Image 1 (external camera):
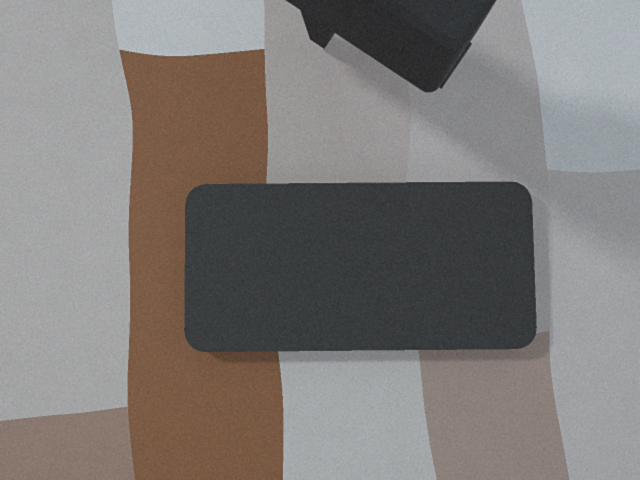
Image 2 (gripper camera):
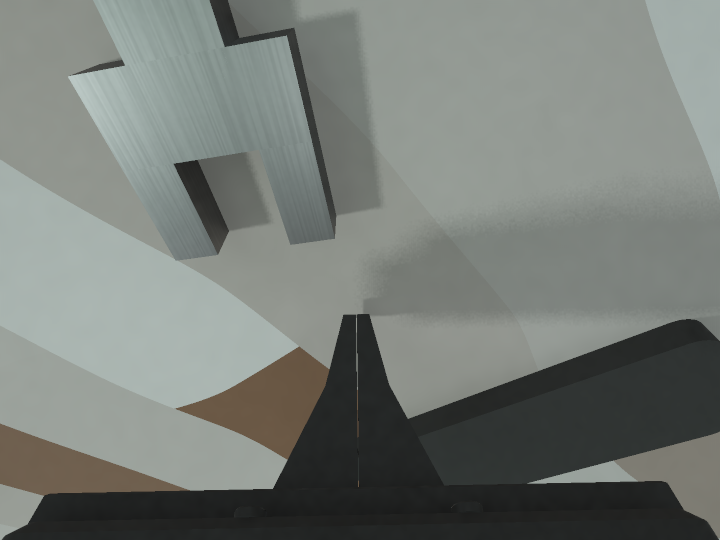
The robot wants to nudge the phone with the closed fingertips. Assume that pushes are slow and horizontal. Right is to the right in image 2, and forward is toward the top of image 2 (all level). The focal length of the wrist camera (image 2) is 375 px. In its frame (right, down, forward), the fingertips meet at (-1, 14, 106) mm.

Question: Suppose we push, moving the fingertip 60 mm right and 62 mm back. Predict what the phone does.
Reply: It slides along with almost no turn.

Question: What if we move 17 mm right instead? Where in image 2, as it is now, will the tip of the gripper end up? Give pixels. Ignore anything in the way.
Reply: (416, 320)

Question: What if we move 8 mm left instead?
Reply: (326, 321)
